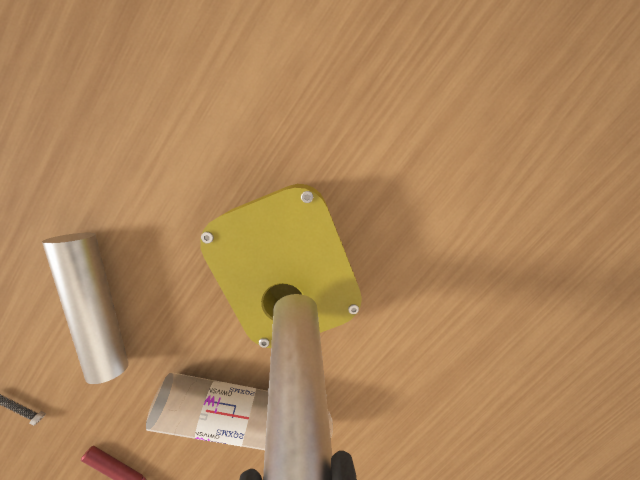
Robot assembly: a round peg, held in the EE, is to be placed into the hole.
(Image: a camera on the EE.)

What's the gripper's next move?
Tilt the round peg's tail end 7 degrees to the left and 18 degrees nearer to the camera, pivoting on its tip. Move the round peg 5.2 mm to the left and 2.5 mm further from the camera. Then push it straight in.
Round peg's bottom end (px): (295,309)
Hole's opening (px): (283,303)
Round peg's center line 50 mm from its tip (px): (298,464)
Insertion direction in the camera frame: [-0.04, -0.28, 0.96]
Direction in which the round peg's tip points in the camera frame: [-0.10, -0.57, 0.81]
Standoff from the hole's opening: 8.3 mm
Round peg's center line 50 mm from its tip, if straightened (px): (282,423)
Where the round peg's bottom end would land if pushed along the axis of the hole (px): (296,299)
